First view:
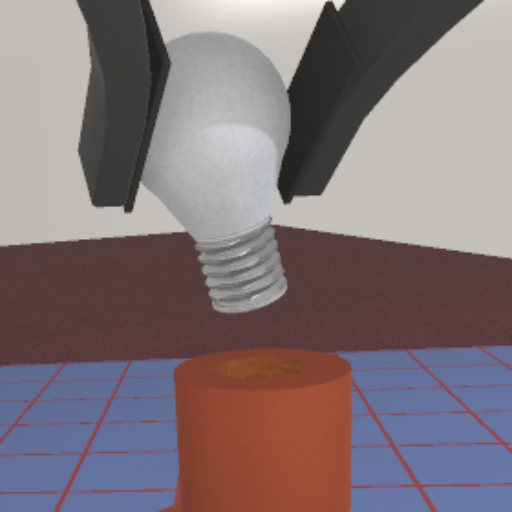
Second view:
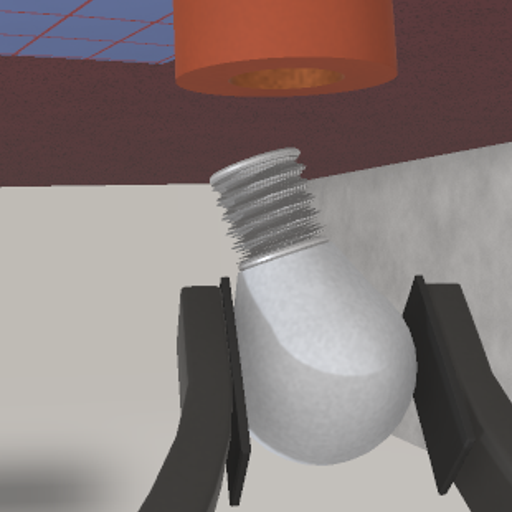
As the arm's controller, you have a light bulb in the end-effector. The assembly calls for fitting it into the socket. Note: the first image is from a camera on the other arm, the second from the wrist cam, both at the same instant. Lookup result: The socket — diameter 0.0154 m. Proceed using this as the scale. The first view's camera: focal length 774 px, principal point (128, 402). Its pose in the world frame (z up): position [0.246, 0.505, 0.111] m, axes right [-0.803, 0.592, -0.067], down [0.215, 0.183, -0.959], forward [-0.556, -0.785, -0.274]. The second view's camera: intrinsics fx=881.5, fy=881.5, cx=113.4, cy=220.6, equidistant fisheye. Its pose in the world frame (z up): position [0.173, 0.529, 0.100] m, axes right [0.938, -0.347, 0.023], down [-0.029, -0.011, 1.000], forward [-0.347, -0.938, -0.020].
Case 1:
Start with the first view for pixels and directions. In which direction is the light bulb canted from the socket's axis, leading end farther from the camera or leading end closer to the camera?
Farther

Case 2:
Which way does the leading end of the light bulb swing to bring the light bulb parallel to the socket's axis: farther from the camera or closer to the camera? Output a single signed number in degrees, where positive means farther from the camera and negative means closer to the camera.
-12

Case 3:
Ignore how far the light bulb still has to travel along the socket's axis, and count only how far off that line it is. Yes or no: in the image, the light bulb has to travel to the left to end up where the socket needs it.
No

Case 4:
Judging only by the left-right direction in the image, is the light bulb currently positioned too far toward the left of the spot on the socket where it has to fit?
Yes

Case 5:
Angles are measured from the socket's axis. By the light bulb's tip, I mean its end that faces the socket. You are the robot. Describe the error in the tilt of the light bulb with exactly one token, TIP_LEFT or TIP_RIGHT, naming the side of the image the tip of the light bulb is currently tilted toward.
TIP_RIGHT

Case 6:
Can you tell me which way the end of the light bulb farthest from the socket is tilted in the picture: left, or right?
Left

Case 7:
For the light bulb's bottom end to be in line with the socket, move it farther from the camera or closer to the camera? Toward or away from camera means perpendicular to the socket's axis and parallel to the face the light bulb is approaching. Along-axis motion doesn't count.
Closer

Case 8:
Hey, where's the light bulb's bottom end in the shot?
(249, 297)

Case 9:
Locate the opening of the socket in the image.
(261, 367)

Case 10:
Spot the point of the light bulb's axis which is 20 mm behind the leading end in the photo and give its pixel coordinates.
(221, 187)

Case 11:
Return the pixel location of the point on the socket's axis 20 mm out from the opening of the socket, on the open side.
(258, 245)

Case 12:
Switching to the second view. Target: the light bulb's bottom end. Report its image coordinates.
(253, 163)

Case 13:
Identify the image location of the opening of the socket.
(286, 79)

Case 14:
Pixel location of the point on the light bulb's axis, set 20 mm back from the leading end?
(298, 298)

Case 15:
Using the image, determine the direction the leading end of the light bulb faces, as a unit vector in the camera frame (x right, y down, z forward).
[-0.30, -0.95, 0.12]

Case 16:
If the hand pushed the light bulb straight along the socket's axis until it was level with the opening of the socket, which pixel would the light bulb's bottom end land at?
(250, 92)

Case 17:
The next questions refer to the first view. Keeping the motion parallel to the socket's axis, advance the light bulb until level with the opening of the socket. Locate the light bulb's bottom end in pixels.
(251, 353)

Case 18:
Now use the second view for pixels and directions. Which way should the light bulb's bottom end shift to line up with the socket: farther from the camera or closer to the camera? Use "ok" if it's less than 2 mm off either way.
Closer
